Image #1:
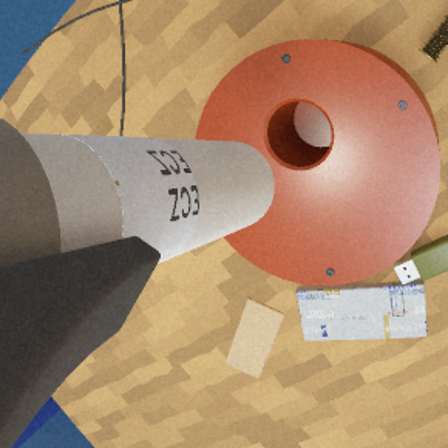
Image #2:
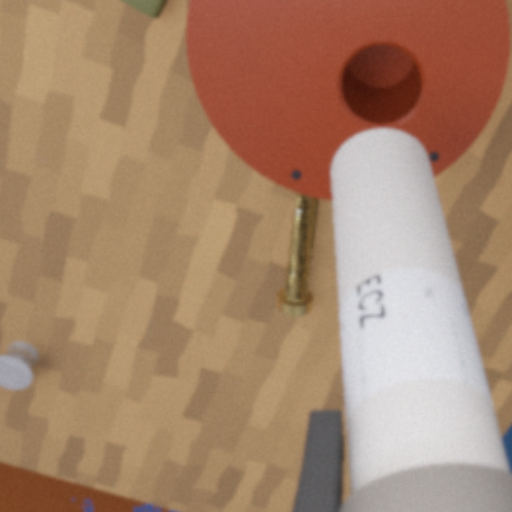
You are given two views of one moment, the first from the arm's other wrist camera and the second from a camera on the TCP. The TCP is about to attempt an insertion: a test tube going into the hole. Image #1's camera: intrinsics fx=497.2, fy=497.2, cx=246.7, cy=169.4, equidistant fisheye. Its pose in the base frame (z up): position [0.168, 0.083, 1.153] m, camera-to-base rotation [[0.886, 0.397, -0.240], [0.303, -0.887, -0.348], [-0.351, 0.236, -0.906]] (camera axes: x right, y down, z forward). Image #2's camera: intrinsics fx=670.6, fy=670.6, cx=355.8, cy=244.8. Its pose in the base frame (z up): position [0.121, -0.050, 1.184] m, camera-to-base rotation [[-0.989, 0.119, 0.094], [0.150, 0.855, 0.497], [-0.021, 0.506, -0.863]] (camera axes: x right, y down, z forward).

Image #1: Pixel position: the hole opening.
(298, 135)
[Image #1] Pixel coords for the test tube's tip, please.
(233, 184)
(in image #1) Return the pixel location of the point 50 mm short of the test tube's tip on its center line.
(150, 199)
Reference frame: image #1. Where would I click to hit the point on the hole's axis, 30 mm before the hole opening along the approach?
(278, 147)
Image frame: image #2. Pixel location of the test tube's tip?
(380, 169)
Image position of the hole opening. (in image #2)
(381, 86)
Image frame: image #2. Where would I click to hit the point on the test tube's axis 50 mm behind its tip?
(401, 301)
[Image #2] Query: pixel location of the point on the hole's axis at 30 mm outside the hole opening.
(382, 113)
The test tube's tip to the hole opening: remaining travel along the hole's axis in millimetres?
78.7 mm
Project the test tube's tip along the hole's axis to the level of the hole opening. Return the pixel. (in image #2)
(378, 83)
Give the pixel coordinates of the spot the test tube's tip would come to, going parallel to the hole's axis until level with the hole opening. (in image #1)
(299, 139)
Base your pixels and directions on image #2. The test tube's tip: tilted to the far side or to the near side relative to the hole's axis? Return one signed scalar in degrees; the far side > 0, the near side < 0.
-11
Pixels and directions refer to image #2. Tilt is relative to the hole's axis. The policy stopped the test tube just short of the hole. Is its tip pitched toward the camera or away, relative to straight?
Its tip is pitched toward the camera.
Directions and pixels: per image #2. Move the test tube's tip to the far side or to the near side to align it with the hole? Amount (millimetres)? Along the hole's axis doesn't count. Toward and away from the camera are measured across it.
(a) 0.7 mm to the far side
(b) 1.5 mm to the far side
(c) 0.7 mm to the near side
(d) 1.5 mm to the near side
b
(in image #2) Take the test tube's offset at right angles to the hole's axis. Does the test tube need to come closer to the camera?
No.
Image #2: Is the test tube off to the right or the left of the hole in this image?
The left
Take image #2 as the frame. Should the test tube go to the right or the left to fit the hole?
It should go to the right.
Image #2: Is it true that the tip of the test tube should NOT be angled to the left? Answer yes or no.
yes
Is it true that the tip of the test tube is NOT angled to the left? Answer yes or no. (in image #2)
no
